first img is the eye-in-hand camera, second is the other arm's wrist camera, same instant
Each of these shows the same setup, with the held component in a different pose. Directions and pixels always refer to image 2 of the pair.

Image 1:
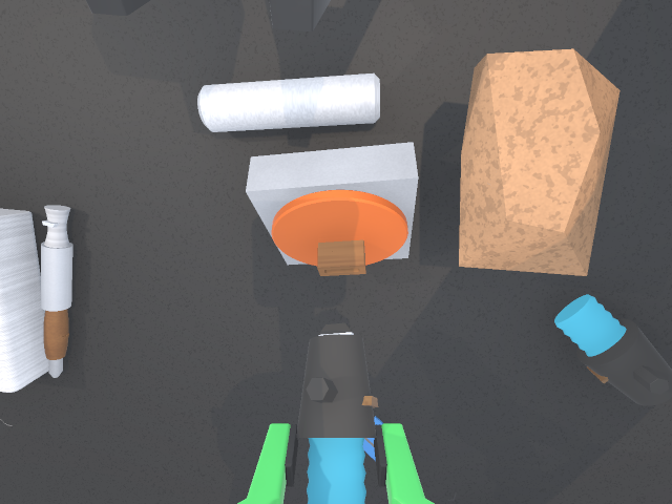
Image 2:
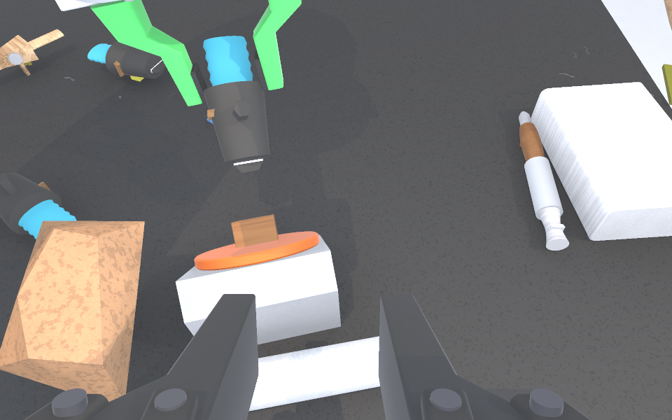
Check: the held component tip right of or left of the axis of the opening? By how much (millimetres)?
2.8 mm right
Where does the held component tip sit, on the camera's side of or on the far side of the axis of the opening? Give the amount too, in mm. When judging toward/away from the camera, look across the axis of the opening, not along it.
2.0 mm to the far side
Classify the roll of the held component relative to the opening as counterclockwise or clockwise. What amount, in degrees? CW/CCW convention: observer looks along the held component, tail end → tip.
10.5° counterclockwise

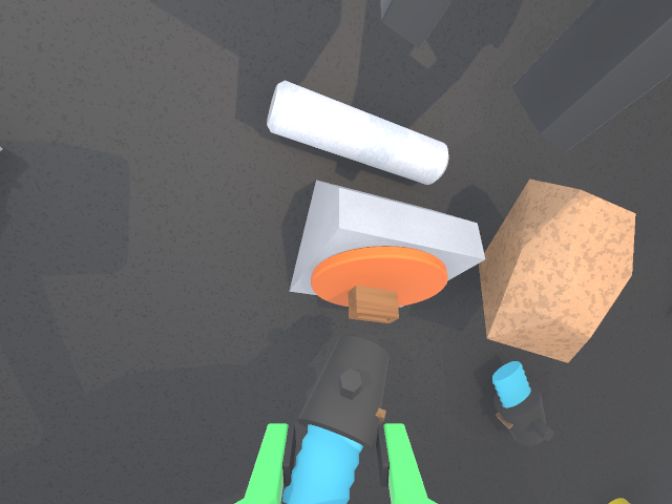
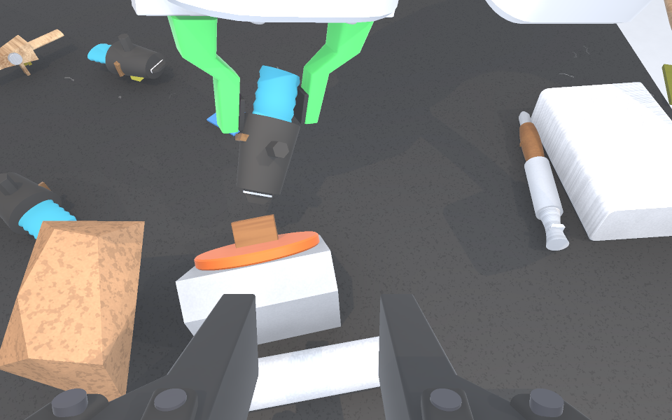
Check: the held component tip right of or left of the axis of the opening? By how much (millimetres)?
2.6 mm right
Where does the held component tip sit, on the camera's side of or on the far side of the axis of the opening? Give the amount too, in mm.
0.7 mm to the far side
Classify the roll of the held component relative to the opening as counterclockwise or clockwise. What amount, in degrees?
22.1° counterclockwise

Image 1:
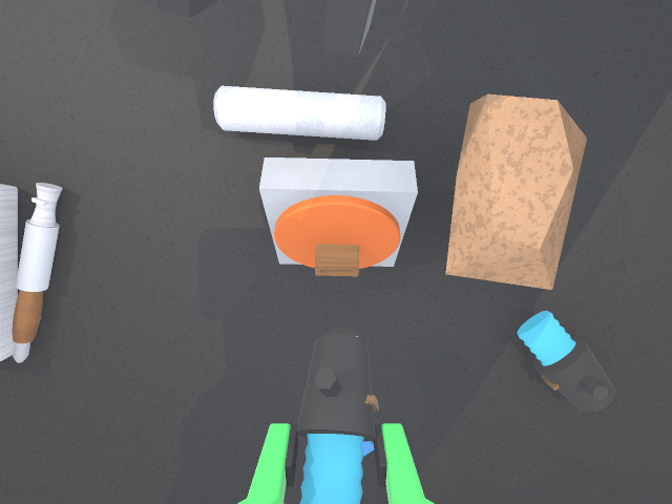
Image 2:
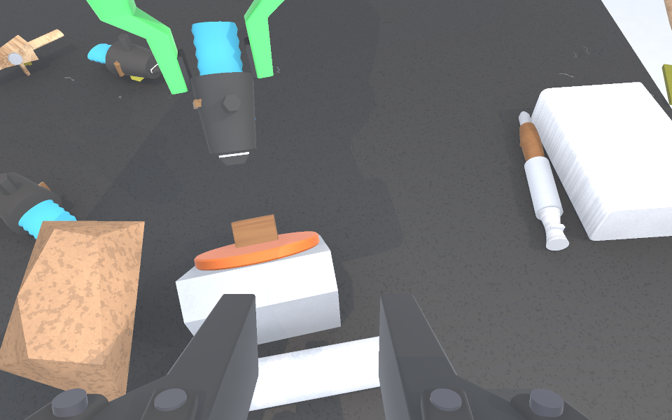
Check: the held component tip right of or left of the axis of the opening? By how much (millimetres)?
2.7 mm left
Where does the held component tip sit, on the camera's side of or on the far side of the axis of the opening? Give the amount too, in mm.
0.2 mm to the camera's side
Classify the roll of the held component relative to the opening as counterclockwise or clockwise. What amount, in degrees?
13.5° counterclockwise

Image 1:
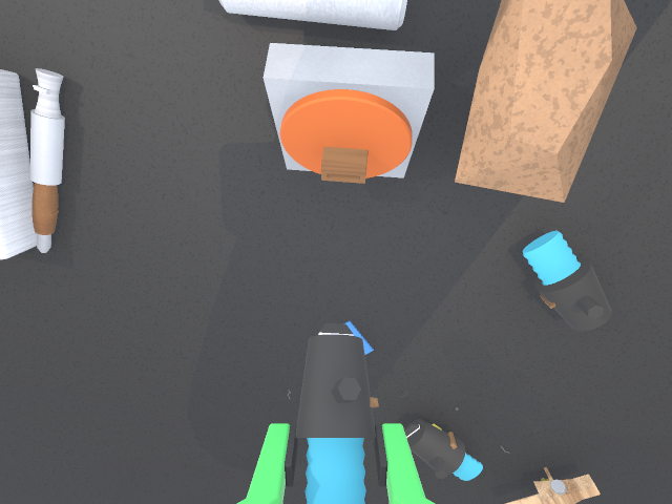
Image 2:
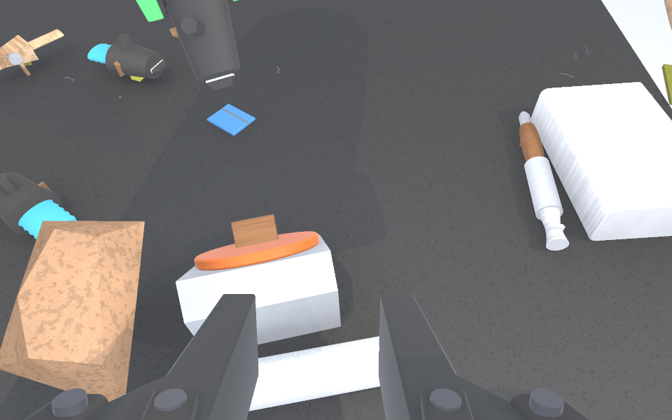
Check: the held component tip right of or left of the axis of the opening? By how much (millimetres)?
1.7 mm left
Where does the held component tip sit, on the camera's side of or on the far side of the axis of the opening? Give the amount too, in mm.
4.9 mm to the far side
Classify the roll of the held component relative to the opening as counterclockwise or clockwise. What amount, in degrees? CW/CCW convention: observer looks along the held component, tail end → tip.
12.9° clockwise

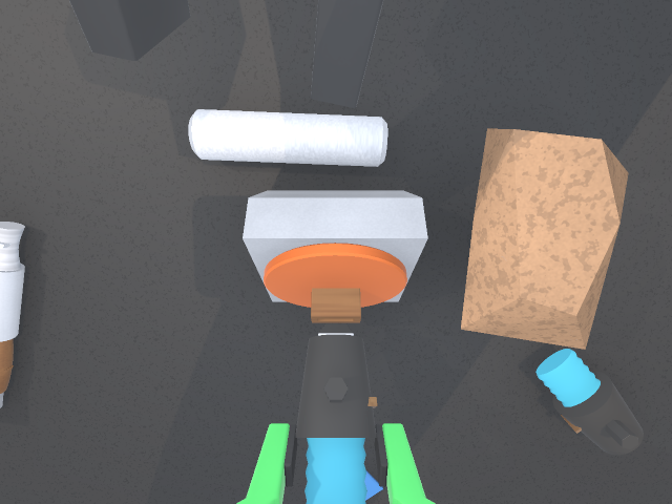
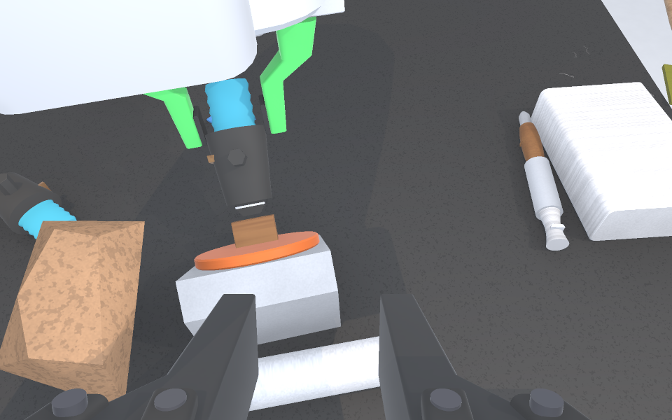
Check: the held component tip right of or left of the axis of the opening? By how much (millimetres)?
0.0 mm
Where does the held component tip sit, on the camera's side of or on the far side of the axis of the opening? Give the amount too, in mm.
0.0 mm
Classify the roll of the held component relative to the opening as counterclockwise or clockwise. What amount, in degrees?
0.0°
